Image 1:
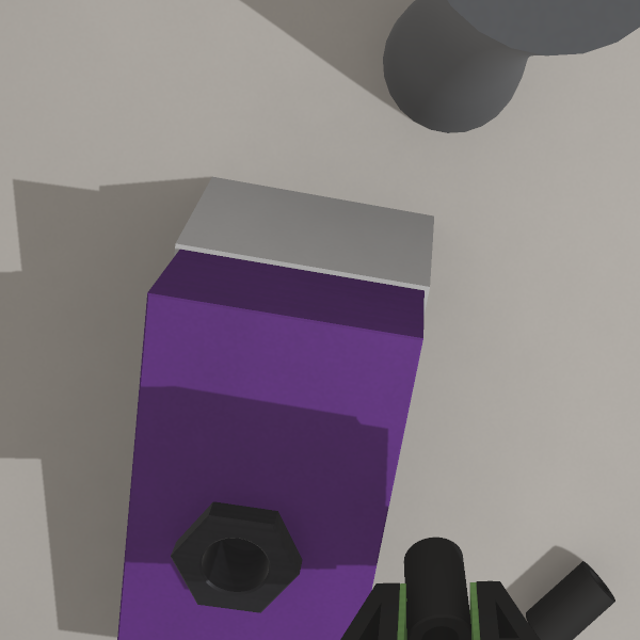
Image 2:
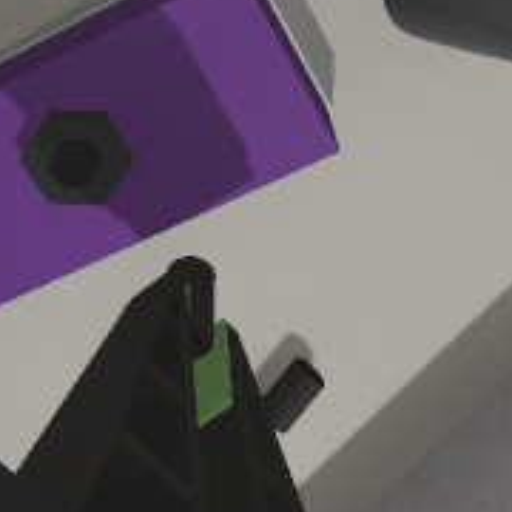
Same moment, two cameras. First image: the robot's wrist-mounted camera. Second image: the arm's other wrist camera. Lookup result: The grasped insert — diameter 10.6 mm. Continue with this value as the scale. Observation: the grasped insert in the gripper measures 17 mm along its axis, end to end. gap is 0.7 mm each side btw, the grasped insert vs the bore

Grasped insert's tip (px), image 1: (433,560)
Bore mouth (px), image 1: (234,566)
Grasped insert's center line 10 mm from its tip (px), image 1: (437,604)
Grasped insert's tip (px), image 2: (190,275)
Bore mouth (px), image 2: (74,164)
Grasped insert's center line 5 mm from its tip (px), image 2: (189,293)
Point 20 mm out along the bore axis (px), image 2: (53,223)
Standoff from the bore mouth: 0.6 mm
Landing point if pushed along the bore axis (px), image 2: (191,273)
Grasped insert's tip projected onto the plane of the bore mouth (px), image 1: (433,557)
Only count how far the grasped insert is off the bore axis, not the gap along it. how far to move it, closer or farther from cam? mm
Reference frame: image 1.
farther, 7.1 mm
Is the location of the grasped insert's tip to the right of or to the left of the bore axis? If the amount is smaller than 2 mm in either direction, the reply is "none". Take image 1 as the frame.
Right
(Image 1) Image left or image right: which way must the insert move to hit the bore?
Image left
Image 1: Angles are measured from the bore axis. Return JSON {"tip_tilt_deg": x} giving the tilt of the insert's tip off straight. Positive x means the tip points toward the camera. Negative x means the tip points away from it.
{"tip_tilt_deg": 3.4}
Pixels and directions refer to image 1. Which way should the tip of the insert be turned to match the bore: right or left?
Right
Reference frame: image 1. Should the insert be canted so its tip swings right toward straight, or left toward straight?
Right
